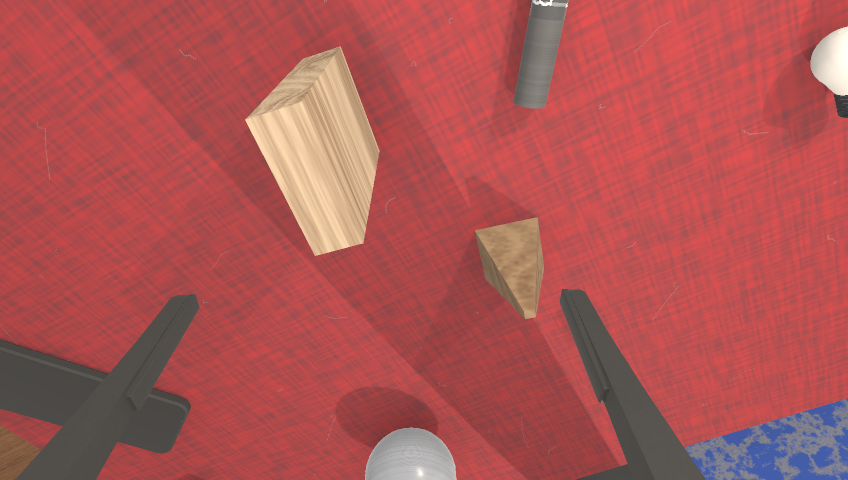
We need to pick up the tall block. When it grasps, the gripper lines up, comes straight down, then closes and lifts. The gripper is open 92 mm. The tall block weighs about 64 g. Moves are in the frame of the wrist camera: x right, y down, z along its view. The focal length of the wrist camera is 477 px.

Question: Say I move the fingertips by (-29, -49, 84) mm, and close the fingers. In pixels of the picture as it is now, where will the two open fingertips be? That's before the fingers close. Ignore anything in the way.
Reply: (224, 162) and (438, 159)

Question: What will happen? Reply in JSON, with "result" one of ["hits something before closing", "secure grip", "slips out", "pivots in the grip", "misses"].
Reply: {"result": "secure grip"}

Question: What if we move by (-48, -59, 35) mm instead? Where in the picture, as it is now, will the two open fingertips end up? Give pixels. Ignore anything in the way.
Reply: (101, 106) and (382, 103)

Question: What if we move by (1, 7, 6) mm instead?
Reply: (211, 323) and (555, 318)
